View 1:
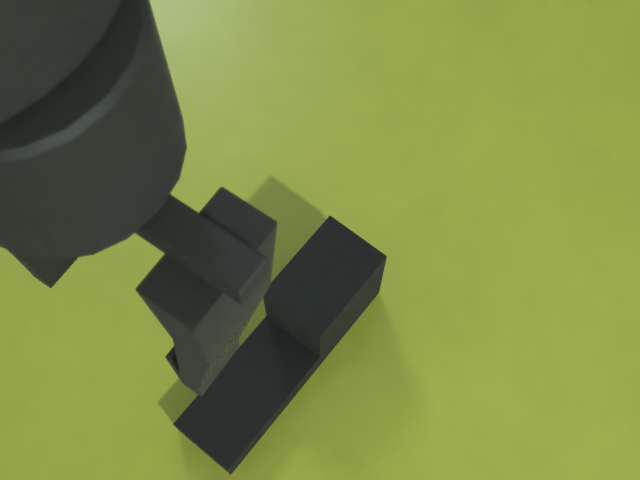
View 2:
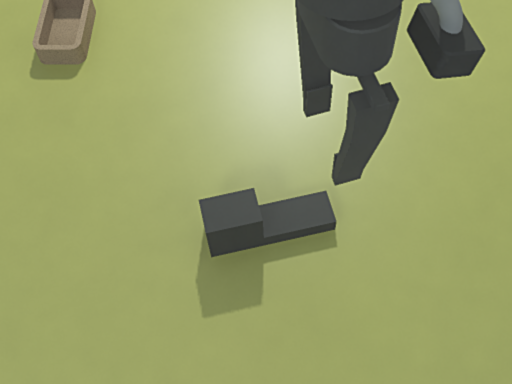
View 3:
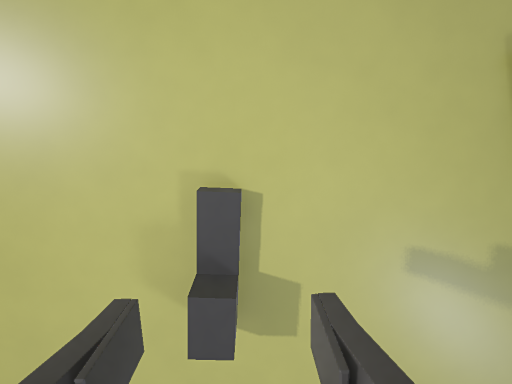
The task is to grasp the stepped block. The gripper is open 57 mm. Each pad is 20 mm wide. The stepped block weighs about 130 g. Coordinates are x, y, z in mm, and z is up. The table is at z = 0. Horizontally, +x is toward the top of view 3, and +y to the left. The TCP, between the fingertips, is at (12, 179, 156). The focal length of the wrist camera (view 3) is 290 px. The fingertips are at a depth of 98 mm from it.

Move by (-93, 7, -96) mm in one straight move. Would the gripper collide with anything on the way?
No.

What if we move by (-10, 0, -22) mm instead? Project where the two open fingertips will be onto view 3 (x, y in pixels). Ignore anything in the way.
(163, 311) and (299, 306)

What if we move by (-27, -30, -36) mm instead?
(237, 323) and (355, 320)

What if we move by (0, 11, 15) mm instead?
(84, 359) and (282, 353)

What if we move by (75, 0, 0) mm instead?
(119, 91) and (320, 87)

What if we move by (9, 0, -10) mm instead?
(150, 285) and (305, 281)

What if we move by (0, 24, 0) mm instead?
(70, 326) and (239, 320)

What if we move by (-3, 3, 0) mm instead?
(132, 332) and (300, 327)

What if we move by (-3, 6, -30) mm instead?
(153, 285) and (283, 282)
